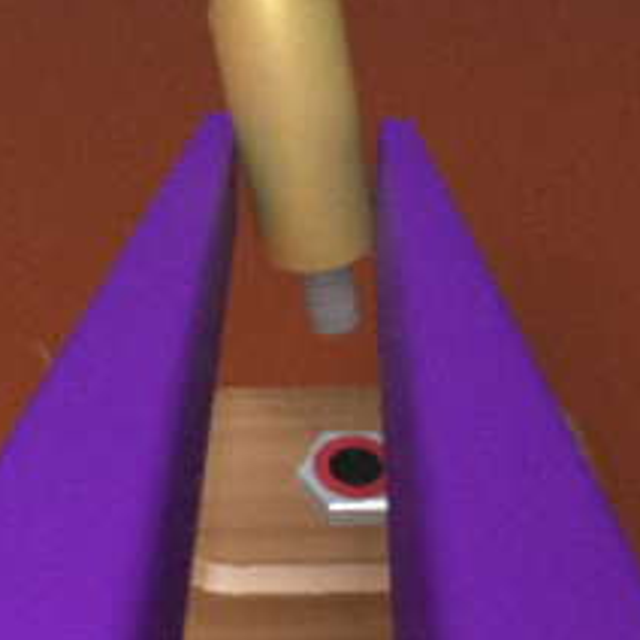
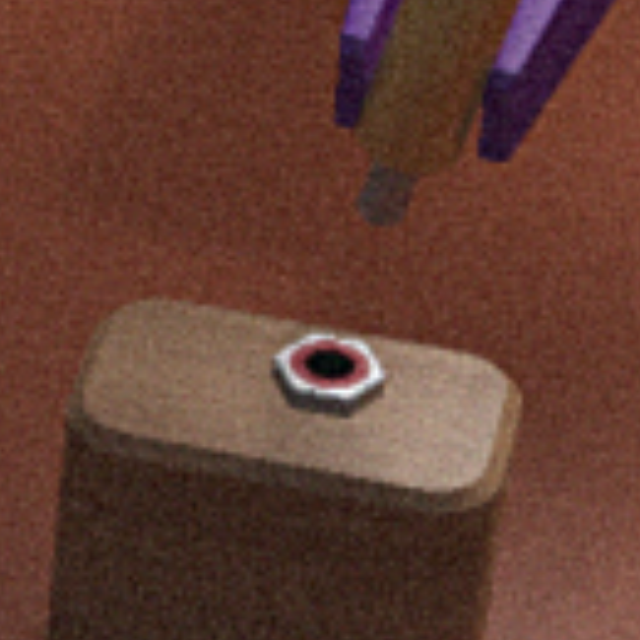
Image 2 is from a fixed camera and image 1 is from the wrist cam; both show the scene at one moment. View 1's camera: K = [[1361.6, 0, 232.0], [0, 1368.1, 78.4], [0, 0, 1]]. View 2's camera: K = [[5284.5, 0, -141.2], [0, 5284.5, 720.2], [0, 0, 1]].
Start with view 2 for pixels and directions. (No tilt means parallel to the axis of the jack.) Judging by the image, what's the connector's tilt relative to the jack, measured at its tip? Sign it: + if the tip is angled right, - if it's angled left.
-11°
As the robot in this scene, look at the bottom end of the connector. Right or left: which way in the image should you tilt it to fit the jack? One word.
right
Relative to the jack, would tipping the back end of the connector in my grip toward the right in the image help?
No
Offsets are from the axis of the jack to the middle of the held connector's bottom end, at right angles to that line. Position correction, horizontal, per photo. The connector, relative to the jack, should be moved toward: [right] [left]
Left
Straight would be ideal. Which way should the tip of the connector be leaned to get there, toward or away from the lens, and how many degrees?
Toward the lens, 3°
